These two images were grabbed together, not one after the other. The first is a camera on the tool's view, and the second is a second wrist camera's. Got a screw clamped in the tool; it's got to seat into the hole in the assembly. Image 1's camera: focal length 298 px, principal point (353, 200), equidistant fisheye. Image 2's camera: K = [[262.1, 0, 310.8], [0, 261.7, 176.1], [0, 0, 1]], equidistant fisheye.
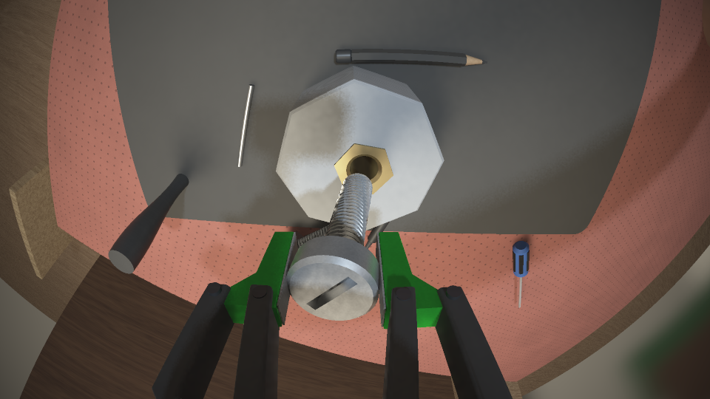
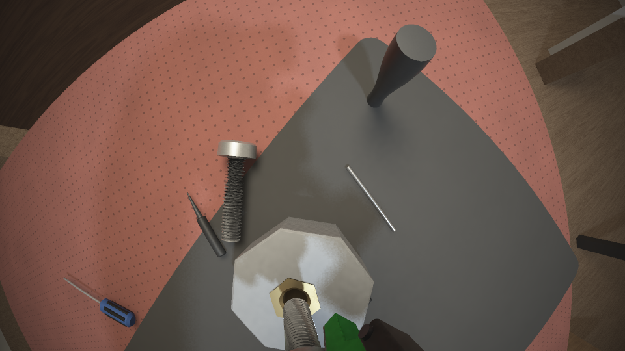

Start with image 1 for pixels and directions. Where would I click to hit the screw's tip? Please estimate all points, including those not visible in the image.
(357, 186)
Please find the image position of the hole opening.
(364, 170)
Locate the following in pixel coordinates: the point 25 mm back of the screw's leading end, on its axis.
(351, 210)
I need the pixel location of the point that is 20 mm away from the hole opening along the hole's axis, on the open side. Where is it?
(365, 188)
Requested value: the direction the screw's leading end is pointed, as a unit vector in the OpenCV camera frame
[0.13, -0.49, 0.86]
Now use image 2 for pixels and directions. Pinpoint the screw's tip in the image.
(296, 309)
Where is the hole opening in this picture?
(294, 301)
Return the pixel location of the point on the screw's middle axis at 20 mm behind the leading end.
(298, 324)
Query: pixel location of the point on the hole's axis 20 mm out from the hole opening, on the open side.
(292, 316)
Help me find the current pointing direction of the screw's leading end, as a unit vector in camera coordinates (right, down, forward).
[-0.12, 0.07, 0.99]
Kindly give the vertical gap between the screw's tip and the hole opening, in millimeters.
17.0
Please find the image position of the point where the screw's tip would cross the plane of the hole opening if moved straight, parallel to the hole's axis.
(298, 297)
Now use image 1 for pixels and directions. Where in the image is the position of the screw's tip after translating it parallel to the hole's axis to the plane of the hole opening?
(357, 170)
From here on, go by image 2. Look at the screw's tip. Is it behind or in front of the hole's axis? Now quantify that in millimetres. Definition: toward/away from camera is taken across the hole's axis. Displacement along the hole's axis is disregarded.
3.7 mm in front
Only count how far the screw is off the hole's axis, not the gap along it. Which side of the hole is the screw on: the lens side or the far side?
the lens side
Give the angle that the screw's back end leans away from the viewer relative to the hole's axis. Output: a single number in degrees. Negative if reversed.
-5
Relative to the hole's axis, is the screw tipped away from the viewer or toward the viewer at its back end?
toward
